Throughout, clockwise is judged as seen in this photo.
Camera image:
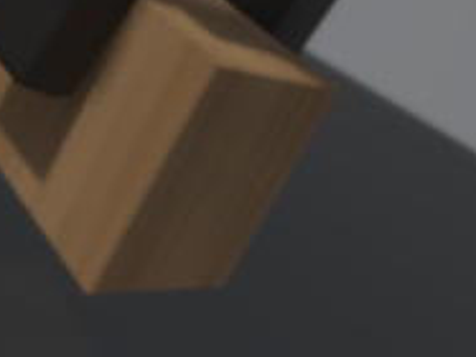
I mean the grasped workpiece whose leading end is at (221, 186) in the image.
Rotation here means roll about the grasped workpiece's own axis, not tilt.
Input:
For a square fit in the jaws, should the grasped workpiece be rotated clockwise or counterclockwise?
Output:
clockwise
